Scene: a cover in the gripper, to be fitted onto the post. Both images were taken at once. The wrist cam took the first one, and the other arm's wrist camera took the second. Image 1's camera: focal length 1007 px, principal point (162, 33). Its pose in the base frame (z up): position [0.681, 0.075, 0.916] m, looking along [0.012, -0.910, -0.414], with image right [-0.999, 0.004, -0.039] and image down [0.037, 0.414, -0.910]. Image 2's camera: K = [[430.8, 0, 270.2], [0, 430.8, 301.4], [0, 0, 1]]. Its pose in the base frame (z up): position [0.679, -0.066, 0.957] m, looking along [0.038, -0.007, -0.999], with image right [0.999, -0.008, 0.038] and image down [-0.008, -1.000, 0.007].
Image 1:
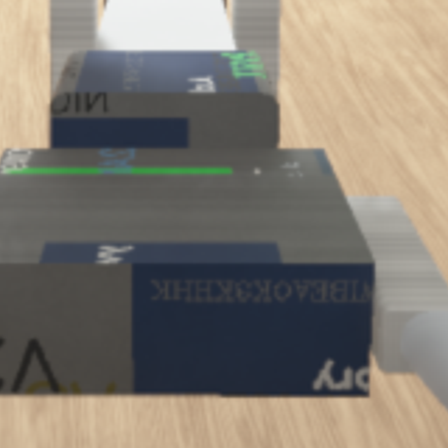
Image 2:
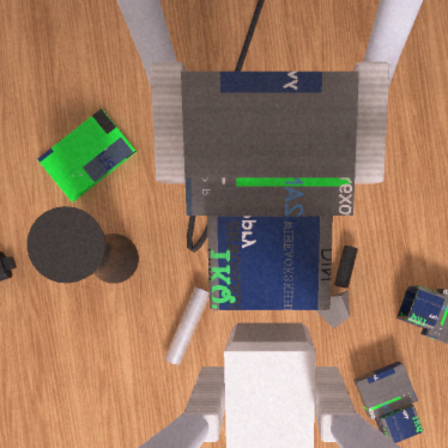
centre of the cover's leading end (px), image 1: (164, 144)
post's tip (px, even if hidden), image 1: (164, 125)
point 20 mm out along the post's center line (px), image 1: (164, 166)
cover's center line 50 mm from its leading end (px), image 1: (164, 291)
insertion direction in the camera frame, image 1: [0.00, -0.23, 0.97]
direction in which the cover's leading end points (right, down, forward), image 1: [0.00, -0.23, 0.97]
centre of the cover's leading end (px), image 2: (270, 298)
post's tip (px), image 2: (270, 331)
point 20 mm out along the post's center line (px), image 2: (269, 264)
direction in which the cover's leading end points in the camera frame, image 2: [0.00, 0.98, 0.20]
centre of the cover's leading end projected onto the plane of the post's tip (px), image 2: (270, 331)
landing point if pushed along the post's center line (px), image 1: (164, 125)
